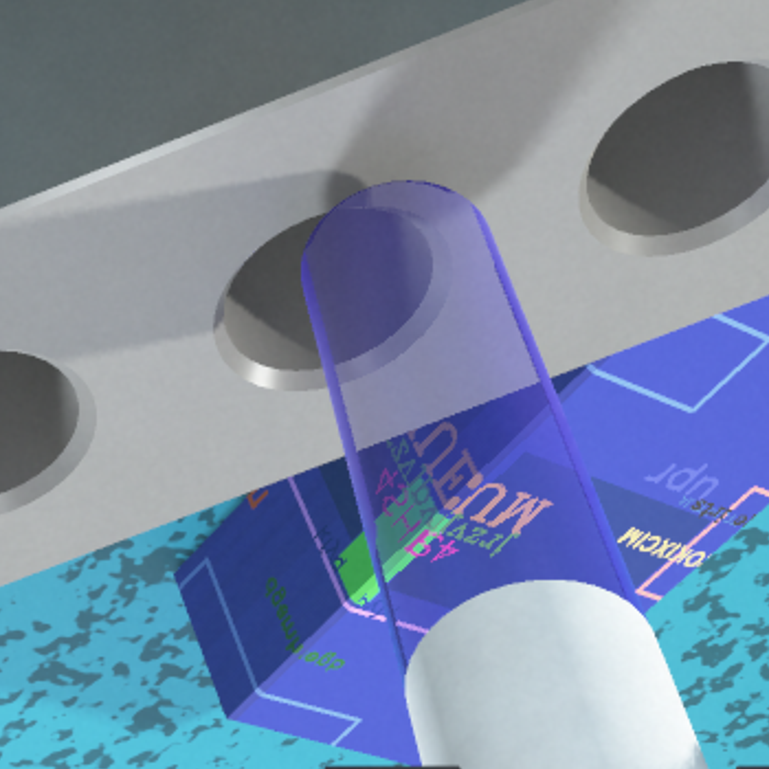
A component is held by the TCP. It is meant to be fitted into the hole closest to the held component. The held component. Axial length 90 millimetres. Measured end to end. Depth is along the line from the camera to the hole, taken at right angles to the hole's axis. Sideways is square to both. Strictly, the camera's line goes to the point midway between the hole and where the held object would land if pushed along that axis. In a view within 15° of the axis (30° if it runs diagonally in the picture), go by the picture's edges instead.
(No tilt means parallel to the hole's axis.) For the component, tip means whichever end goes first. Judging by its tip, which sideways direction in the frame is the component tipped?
Right

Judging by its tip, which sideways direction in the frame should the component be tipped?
Left

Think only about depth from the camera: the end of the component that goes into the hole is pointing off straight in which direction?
Away from the camera

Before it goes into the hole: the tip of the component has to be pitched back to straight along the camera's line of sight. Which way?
Toward the lens

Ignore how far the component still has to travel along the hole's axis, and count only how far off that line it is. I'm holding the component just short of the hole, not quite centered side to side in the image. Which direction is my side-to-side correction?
Leftward.

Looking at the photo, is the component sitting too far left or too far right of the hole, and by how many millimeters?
Too far right, 5 mm

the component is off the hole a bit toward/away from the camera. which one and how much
toward, 5 mm

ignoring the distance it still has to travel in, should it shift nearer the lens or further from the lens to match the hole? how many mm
further from the lens, 5 mm
